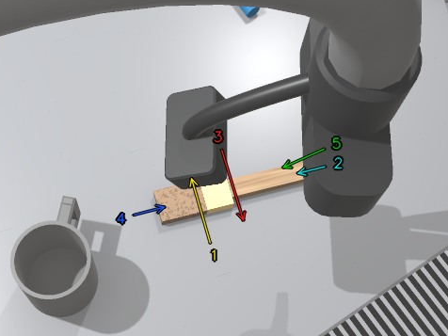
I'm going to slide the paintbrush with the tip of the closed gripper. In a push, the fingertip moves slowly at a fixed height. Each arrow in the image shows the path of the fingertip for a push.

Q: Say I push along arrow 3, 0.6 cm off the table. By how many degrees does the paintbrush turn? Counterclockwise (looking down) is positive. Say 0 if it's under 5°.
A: -39
